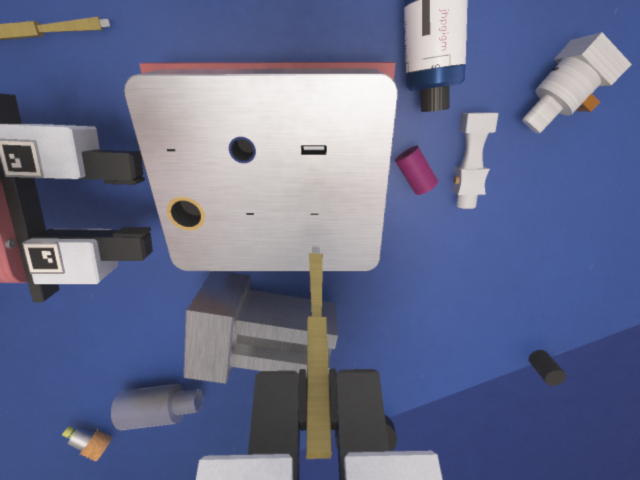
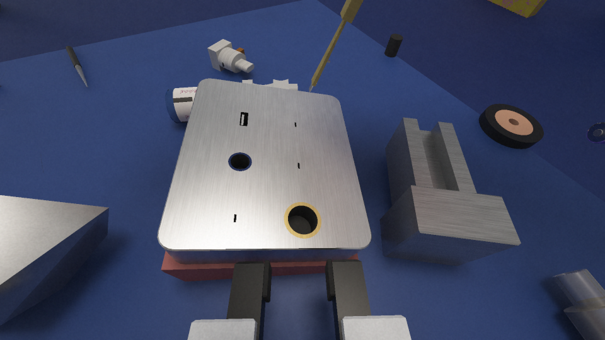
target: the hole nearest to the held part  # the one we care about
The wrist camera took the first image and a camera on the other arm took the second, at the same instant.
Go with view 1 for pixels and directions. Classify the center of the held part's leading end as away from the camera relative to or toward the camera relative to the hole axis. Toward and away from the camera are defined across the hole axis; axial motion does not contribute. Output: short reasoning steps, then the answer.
View 1: leading end at (315, 247), hole at (314, 214)
View 2: leading end at (309, 90), hole at (295, 124)
Let g be the gap along the axis, d the offset away from view 1's camera, and s the offset to the right in view 1
s ≈ 1.2 mm
In view 1 it looks 15.1 mm out along the axis: 0.45 g + 0.89 d - 0.01 s = 15.1
In view 2 it looks 21.4 mm out along the axis: 0.72 g + 0.14 d + 0.67 s = 21.4
Solving: g = 28.1 mm, d = 2.8 mm
Final answer: away
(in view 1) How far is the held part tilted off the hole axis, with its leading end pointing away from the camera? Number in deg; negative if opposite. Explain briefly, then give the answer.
Leading end at (315, 247)
50 mm back along its center line: (317, 342)
If it were straight, that would be at (312, 326)
The difference has a component of 17.3 px away from the camera
At about 2.05 px/mm, that's 17.3 / 2.05 = 8.4 mm
Its rear end leans asin(8.4 / 50) = 10° that way, so its leading end points toward the camera
Final answer: -10
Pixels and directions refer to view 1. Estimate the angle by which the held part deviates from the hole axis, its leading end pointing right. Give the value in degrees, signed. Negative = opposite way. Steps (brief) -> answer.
Leading end at (315, 247)
50 mm back along its center line: (317, 342)
If it were straight, that would be at (312, 326)
The difference has a component of 5.1 px right
At about 2.9 px/mm, that's 5.1 / 2.9 = 1.8 mm
Its rear end leans asin(1.8 / 50) = 2° that way, so its leading end points left
Final answer: -2
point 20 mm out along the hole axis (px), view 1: (313, 233)
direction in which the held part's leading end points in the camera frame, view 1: [-0.02, -0.66, 0.75]
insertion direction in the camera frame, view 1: [0.01, -0.52, 0.85]
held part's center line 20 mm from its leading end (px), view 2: (325, 59)
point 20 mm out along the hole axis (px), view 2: (302, 101)
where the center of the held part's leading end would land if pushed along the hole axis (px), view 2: (299, 123)
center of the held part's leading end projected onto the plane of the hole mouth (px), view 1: (316, 219)
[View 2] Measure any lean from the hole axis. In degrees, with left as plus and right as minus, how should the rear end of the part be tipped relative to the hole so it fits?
+9°
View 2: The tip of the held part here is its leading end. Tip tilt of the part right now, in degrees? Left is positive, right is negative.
+9°
